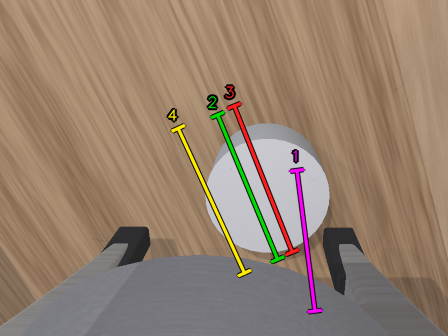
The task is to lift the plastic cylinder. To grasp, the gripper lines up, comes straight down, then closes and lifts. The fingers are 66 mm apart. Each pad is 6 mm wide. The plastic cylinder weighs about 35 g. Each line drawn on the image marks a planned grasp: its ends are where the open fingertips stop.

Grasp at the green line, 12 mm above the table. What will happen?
It's held firmly, and lifts cleanly.
